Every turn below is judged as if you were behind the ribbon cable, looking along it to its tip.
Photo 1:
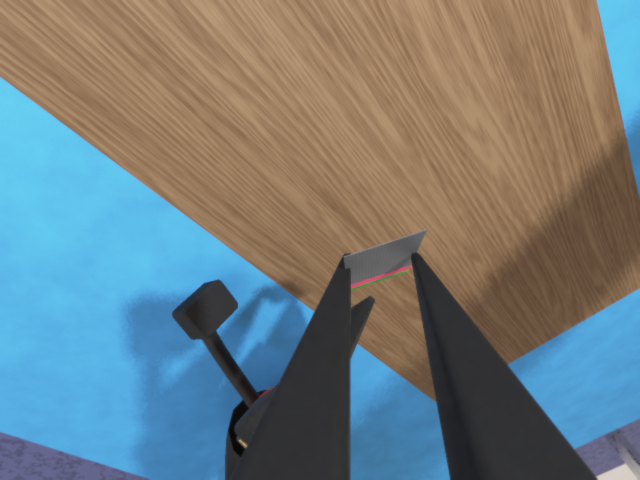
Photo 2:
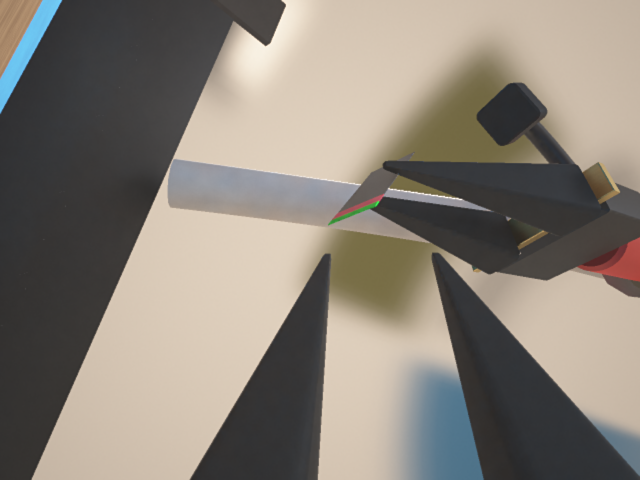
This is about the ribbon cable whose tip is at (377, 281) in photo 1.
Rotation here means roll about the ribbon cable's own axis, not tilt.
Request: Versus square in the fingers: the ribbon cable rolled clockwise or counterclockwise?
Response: counterclockwise

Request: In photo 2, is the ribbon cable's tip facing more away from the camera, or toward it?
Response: toward

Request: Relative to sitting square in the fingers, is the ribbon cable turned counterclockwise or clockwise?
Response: counterclockwise
